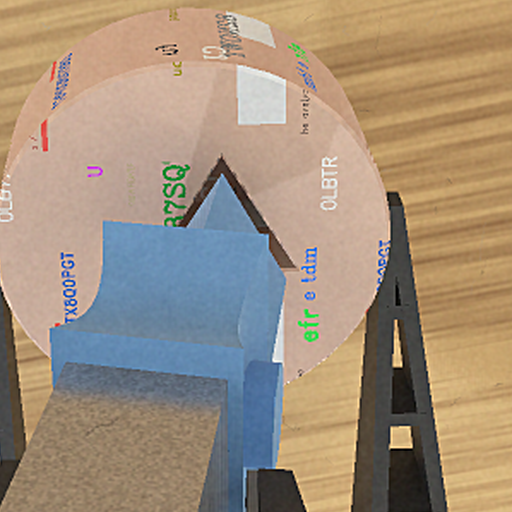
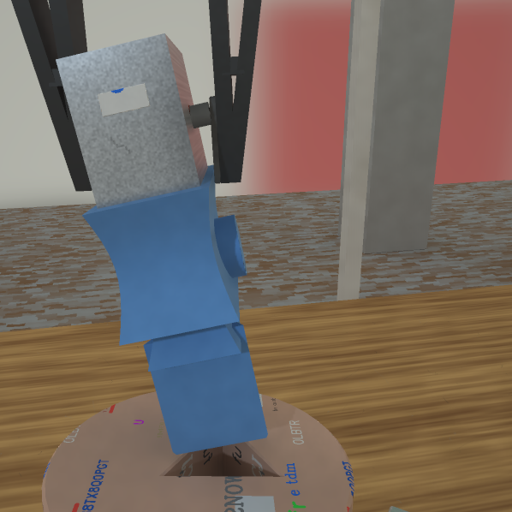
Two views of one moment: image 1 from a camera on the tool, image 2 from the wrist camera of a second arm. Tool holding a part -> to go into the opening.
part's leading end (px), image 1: [223, 237]
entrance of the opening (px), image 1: [222, 234]
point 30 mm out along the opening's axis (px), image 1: [237, 350]
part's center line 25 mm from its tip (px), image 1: [196, 329]
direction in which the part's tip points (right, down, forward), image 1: [0.19, -0.32, 0.93]
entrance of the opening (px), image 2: [222, 454]
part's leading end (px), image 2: [221, 431]
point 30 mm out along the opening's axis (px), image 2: [222, 328]
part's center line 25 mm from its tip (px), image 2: [196, 329]
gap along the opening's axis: 4 mm
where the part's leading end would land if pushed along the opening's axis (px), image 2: [221, 448]
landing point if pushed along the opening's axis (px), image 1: [221, 223]
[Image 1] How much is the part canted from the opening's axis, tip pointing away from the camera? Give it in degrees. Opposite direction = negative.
3
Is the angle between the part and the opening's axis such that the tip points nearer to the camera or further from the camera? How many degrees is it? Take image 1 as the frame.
3 degrees further
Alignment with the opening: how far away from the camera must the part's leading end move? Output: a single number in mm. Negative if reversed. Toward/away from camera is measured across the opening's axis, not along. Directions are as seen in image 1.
2
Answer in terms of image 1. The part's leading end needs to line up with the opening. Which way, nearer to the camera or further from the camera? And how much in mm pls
2 mm further
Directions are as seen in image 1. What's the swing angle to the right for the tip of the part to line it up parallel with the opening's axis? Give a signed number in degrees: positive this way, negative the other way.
-12
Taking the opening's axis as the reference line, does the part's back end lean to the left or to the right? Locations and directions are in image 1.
left
